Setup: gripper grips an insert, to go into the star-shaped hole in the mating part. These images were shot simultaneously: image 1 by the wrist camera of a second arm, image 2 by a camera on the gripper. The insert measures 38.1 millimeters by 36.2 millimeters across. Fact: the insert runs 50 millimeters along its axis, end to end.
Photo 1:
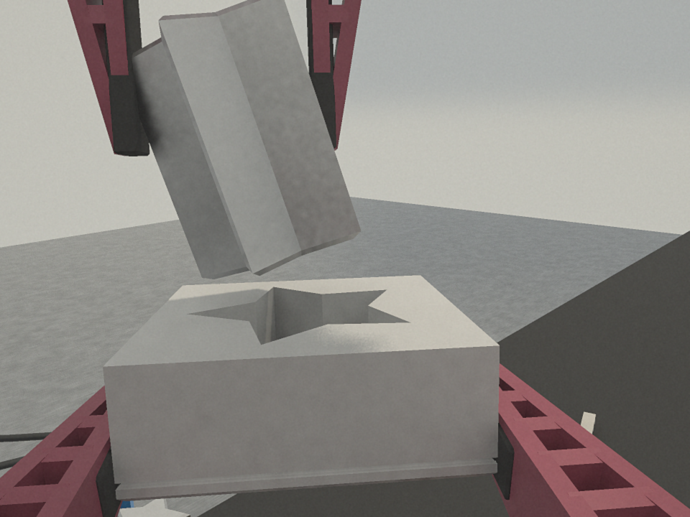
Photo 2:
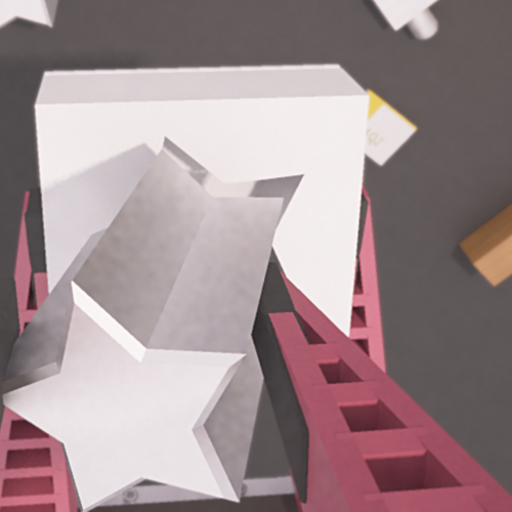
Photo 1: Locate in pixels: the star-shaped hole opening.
x=304, y=308

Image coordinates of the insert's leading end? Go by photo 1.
x=289, y=253

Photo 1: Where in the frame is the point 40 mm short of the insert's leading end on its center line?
x=225, y=76

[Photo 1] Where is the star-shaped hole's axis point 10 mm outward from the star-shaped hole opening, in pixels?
x=302, y=262

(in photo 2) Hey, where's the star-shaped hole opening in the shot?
x=203, y=243

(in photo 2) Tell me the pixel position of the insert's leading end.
x=194, y=243

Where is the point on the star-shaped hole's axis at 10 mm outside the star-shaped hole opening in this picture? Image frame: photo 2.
x=209, y=267

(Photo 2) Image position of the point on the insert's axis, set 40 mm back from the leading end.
x=138, y=371

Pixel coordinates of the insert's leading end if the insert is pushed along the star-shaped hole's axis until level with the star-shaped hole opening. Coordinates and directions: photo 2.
x=189, y=217

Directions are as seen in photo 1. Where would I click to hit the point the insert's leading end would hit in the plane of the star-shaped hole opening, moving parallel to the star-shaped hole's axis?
x=291, y=302

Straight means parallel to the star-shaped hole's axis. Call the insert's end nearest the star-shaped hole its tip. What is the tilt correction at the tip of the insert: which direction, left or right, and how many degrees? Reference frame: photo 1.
Left, 17°

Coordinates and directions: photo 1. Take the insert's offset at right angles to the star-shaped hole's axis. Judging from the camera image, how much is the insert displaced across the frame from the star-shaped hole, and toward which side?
2.9 mm toward the left

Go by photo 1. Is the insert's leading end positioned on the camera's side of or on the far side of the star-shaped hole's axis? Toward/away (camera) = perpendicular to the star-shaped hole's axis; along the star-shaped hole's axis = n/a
far side

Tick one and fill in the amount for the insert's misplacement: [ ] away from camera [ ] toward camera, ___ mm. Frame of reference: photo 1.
Away from camera, 6.2 mm

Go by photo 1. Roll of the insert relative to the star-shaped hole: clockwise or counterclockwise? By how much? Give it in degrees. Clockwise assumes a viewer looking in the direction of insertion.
clockwise, 1 degree

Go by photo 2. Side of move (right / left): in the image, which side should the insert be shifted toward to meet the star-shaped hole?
Right

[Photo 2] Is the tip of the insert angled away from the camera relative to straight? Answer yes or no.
yes

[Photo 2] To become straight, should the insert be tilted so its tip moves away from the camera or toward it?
It should be tilted so its tip moves toward the camera.
